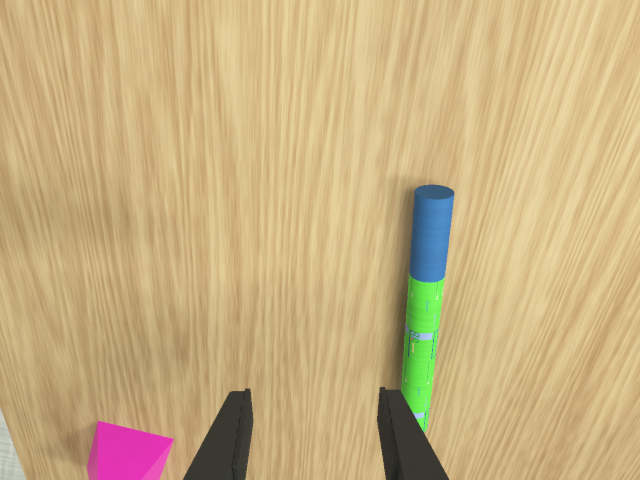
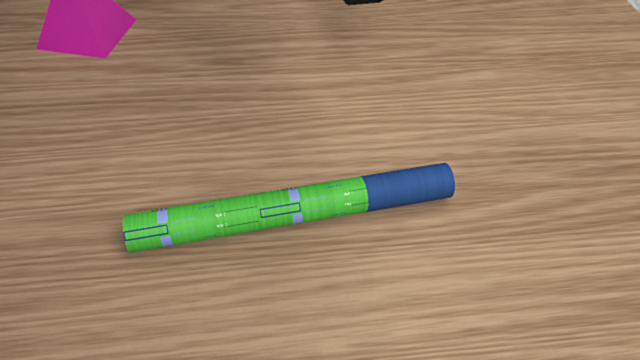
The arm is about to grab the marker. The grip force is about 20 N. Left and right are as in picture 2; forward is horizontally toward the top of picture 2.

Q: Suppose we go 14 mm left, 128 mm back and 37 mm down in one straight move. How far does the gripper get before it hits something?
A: All the way
